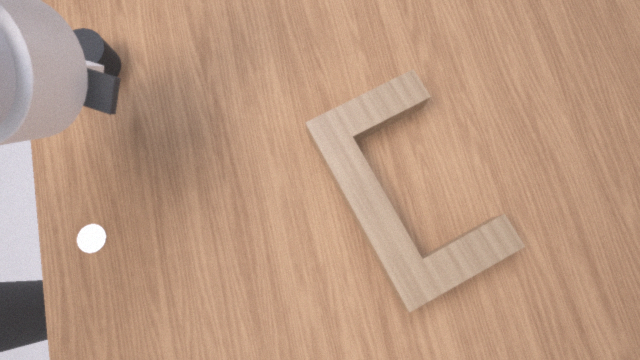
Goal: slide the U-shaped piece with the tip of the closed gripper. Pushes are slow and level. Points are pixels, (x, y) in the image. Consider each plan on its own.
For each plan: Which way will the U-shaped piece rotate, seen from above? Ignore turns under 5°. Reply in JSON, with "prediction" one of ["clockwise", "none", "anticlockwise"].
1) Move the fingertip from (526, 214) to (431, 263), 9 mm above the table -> {"prediction": "clockwise"}
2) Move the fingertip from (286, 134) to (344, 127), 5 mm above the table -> {"prediction": "clockwise"}
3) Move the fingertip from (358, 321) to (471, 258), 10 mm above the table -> {"prediction": "anticlockwise"}
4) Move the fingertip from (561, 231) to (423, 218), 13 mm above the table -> {"prediction": "clockwise"}
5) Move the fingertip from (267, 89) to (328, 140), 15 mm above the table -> {"prediction": "none"}
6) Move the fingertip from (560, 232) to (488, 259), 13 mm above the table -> {"prediction": "clockwise"}
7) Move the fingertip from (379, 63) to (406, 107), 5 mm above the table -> {"prediction": "clockwise"}
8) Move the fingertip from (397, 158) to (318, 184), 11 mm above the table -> {"prediction": "anticlockwise"}
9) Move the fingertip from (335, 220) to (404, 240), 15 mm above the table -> {"prediction": "anticlockwise"}
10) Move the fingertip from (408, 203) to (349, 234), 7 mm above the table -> {"prediction": "clockwise"}
